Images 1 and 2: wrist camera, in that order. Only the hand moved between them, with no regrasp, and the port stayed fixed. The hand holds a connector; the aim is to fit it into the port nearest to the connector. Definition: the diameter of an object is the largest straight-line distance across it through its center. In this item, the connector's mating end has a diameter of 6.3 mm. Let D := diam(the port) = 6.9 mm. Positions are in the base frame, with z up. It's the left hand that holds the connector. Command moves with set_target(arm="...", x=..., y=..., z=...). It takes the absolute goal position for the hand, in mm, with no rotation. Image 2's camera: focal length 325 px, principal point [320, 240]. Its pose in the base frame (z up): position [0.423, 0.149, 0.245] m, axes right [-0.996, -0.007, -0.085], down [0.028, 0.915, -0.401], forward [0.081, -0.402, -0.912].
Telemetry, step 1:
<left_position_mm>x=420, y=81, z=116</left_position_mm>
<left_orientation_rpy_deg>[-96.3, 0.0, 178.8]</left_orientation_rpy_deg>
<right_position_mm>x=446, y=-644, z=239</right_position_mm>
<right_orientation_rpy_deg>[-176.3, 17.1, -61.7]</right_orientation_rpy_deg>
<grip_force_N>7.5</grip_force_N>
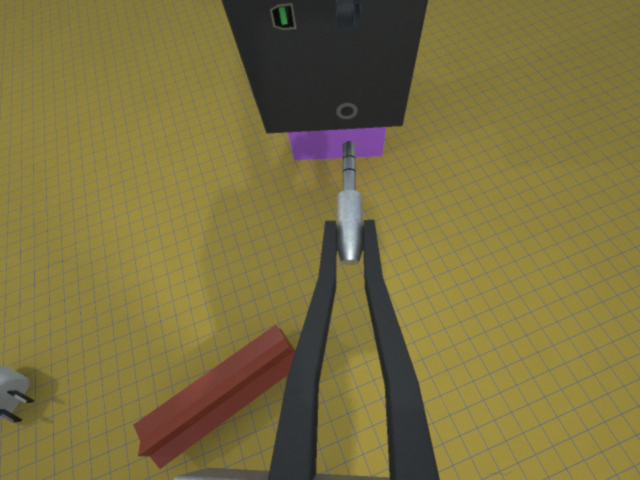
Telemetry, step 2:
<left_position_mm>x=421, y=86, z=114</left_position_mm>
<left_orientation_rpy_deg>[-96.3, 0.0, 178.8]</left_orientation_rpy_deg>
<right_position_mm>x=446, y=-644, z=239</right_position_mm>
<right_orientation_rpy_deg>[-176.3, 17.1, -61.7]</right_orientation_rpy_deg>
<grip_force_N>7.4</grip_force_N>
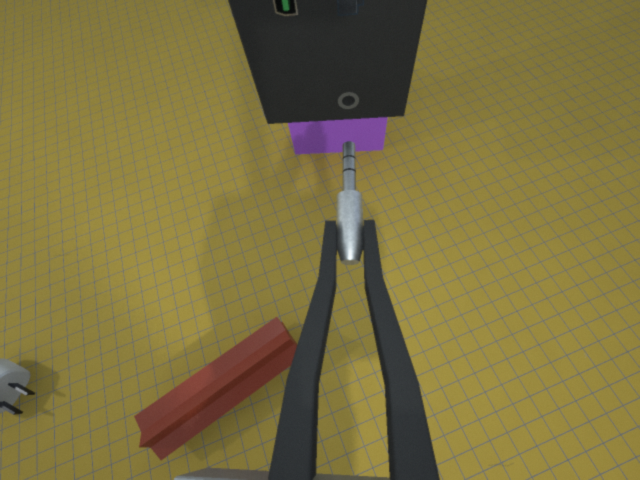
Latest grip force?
7.4 N
